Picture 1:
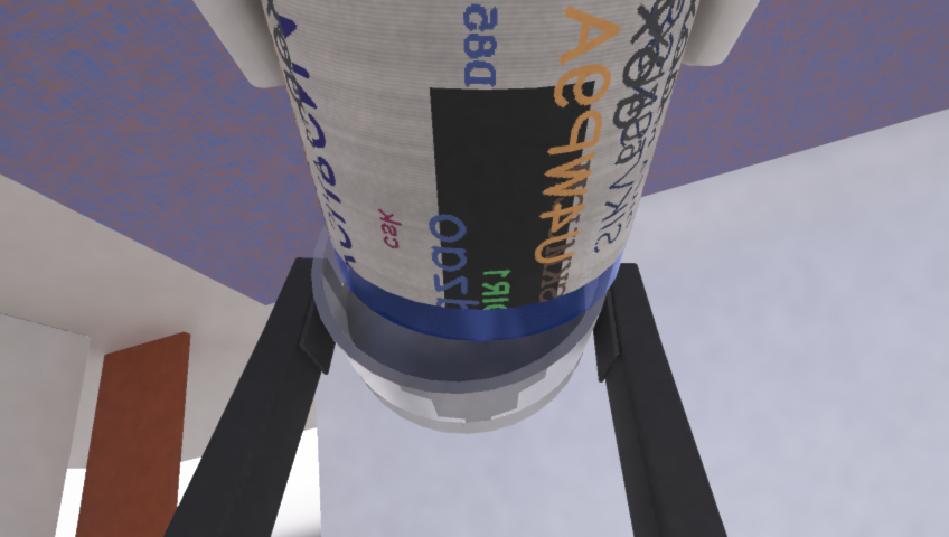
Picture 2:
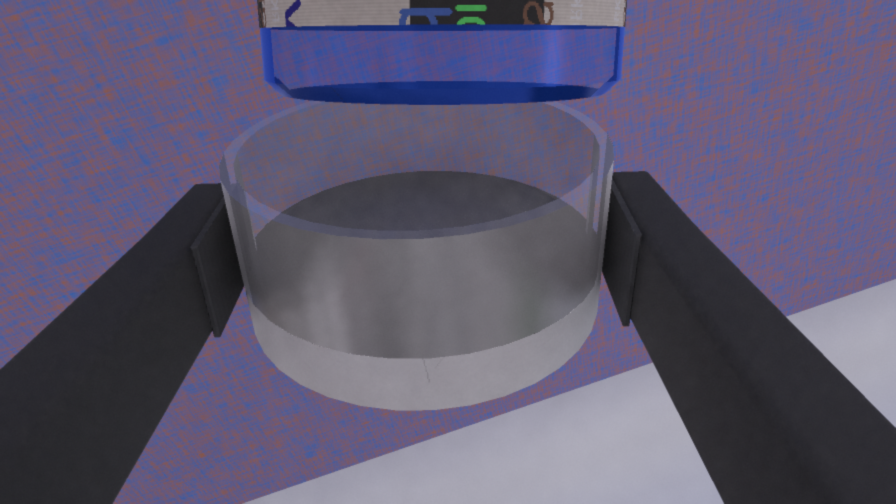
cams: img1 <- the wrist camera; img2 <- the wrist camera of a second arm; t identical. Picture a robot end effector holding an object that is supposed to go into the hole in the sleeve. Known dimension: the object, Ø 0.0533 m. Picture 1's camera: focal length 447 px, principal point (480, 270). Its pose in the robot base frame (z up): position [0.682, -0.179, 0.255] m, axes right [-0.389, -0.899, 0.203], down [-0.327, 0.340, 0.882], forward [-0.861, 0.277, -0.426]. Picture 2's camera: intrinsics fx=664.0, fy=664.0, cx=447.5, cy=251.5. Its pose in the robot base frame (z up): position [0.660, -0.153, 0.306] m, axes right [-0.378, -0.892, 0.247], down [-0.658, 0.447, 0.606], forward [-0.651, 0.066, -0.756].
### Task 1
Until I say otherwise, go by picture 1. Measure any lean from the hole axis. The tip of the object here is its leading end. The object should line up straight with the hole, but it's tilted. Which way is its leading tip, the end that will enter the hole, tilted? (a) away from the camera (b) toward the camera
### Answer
b
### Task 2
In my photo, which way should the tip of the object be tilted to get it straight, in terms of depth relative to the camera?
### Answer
Away from the camera
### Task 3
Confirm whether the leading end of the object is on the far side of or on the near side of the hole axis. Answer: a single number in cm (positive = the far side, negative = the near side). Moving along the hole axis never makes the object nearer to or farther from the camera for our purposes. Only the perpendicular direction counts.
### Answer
-0.57
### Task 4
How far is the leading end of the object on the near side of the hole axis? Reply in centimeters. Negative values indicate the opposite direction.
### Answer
0.57
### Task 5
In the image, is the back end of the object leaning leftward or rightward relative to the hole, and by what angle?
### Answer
Rightward, 3.0°
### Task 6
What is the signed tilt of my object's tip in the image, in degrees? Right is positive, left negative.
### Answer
-3.0°
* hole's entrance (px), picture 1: (460, 248)
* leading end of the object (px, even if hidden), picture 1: (479, 237)
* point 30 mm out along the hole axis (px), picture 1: (448, 140)
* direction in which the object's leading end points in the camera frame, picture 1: [-0.01, 0.73, 0.69]
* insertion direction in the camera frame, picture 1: [0.03, 0.55, 0.84]
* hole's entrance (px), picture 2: (417, 143)
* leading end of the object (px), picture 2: (443, 90)
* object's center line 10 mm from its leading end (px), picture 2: (442, 21)
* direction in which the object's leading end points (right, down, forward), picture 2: [0.00, 0.95, 0.30]
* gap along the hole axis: 1.06 cm
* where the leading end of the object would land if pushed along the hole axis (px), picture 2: (445, 154)
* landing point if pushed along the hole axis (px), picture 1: (480, 267)
